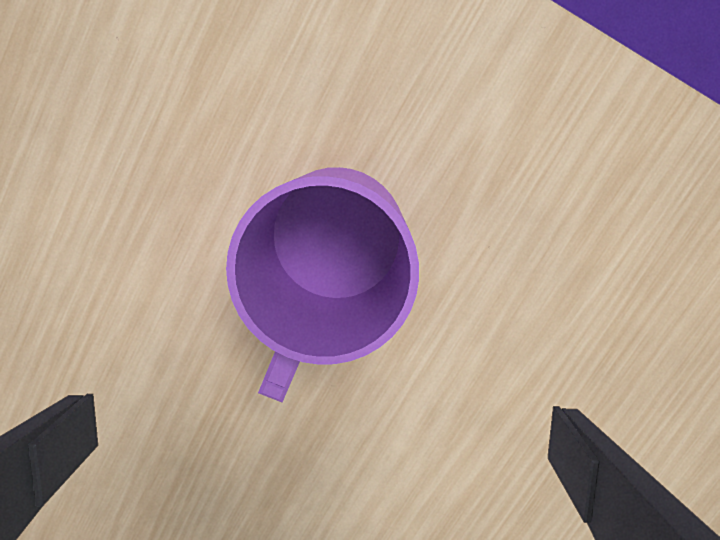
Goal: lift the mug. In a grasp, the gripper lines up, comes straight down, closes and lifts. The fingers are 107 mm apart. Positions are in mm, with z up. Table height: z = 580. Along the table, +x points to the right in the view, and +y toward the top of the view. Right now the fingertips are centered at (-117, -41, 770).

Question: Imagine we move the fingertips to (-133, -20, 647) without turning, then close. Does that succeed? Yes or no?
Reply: Yes
